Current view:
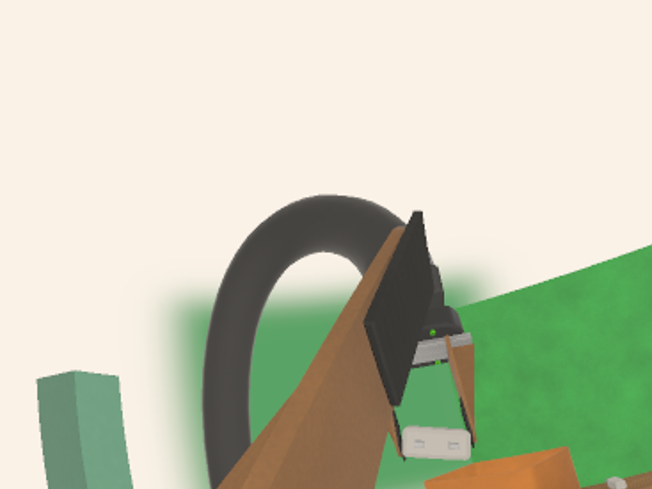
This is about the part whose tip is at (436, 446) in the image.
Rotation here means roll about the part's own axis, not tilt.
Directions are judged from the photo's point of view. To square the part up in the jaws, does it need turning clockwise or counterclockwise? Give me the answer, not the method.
counterclockwise
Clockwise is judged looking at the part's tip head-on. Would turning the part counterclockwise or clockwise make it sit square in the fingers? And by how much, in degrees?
counterclockwise, 15 degrees
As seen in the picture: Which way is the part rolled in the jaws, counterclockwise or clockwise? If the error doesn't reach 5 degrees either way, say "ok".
clockwise
